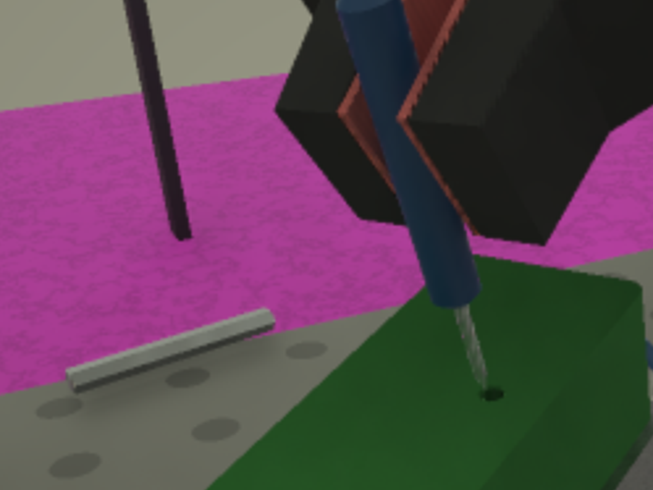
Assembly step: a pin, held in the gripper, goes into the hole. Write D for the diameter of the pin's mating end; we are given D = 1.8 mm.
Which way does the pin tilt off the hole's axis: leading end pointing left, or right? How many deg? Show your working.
Leading end at [485, 389]
50 mm back along its center line: [377, 33]
If it were straight, that would be at [411, 8]
The difference has a component of 37.0 px left
At about 9.75 px/mm, that's 37.0 / 9.75 = 3.8 mm
Its tail end leans asin(3.8 / 50) = 4° that way, so its leading end points right
Final answer: right, 4°

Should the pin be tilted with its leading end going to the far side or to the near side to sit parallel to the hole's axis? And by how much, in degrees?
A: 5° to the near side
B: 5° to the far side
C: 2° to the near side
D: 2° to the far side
A

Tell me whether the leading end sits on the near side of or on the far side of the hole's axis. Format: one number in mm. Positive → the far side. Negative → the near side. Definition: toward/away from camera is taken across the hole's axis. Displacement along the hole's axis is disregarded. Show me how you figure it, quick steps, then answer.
Leading end at [485, 389], hole at [492, 393]
Gap along the axis ≈ 1.5 mm
Pushed straight in, it lands at [486, 398]
Its miss has a component of 4.2 px to the near side
Scale that way ≈ 4.4 px/mm
Offset = 4.2 / 4.4 = 1.0 mm
Final answer: -1.0

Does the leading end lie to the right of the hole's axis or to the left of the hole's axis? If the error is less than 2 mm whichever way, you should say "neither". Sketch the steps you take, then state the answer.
Leading end at [485, 389], hole at [492, 393]
Gap along the axis ≈ 1.5 mm
Pushed straight in, it lands at [486, 398]
Its miss has a component of 6.2 px left
Scale that way ≈ 7.41 px/mm
Offset = 6.2 / 7.41 = 0.8 mm
Final answer: neither
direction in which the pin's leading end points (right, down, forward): [0.21, 0.69, 0.69]
